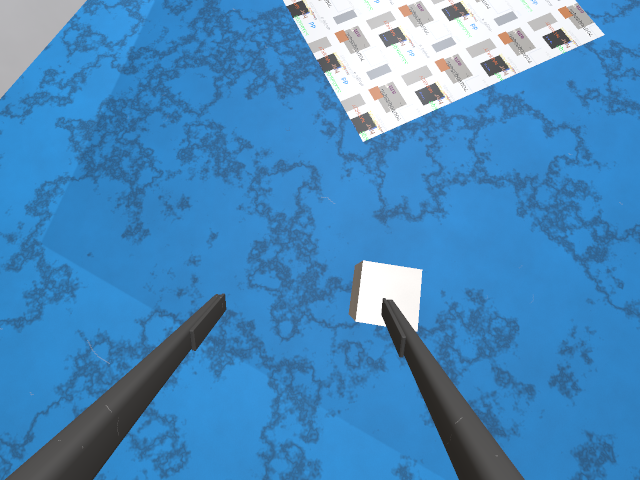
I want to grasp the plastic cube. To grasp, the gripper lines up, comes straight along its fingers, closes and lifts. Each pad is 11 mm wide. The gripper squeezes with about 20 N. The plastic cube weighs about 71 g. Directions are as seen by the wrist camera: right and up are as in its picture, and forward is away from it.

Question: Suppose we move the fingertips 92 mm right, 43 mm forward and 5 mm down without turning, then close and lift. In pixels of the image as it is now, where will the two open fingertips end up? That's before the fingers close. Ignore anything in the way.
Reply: (364, 294) and (485, 297)

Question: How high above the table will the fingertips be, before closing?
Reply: 24 mm

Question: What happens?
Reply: A finger hits the plastic cube on the way in.

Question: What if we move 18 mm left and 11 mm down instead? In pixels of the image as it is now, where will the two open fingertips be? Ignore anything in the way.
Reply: (196, 320) and (352, 324)

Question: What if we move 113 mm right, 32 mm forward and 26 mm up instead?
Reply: (395, 255) and (523, 258)
